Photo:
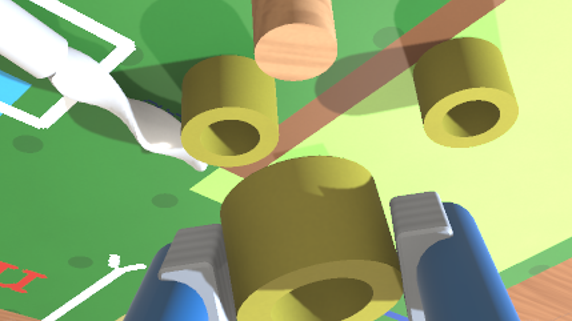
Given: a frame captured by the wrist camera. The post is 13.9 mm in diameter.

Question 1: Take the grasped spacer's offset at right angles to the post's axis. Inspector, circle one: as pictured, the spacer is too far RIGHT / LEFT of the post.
Left
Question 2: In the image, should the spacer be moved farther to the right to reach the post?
Yes
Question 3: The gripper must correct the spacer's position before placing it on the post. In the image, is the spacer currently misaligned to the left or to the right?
To the left
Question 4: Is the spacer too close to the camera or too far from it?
Too far
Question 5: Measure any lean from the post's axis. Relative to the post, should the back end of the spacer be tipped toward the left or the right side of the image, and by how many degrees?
Toward the left side, 7 degrees
